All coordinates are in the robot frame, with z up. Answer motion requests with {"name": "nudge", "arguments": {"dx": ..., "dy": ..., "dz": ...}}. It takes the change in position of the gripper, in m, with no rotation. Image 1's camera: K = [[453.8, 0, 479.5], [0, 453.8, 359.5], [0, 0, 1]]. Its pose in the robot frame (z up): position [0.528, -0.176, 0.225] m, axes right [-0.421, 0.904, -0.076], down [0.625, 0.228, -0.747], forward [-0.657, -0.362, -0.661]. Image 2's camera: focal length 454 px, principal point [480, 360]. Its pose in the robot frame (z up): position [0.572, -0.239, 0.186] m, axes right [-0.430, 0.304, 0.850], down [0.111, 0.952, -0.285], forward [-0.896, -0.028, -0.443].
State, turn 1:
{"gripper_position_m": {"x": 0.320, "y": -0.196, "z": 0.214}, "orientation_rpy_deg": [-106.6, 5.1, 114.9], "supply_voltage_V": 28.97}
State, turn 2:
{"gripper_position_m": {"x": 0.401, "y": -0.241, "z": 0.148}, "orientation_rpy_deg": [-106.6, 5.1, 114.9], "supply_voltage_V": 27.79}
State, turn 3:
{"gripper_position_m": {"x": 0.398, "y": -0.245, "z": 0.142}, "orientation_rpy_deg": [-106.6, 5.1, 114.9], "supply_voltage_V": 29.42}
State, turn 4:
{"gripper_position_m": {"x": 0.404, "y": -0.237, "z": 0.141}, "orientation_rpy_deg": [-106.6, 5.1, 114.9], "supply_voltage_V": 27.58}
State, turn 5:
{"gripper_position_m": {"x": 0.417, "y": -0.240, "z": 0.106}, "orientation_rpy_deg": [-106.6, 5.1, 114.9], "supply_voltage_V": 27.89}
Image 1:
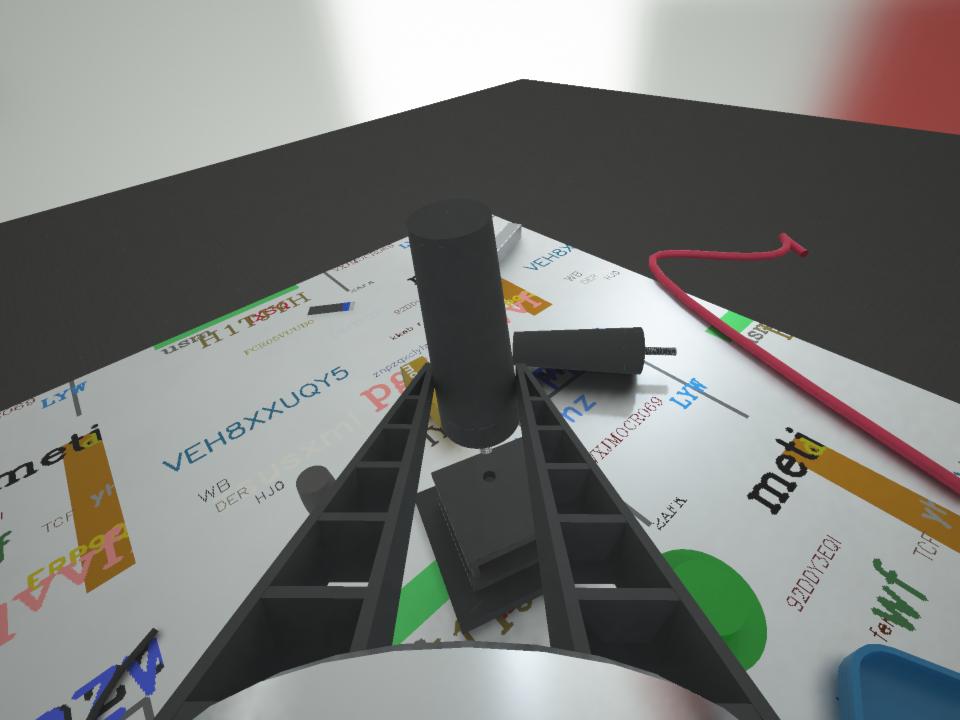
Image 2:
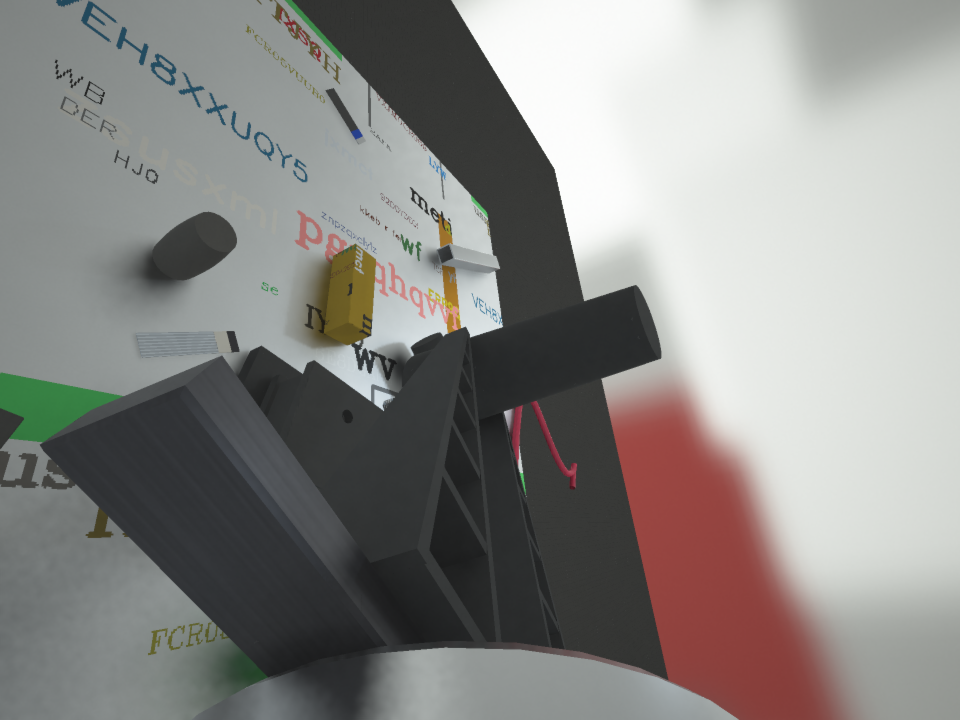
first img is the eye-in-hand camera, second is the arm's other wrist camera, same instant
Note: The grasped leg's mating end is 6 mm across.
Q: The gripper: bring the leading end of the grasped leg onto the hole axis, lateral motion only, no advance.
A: {"name": "nudge", "arguments": {"dx": -0.003, "dy": -0.001, "dz": 0.000}}
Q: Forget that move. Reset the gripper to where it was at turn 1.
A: {"name": "nudge", "arguments": {"dx": -0.097, "dy": 0.044, "dz": 0.108}}
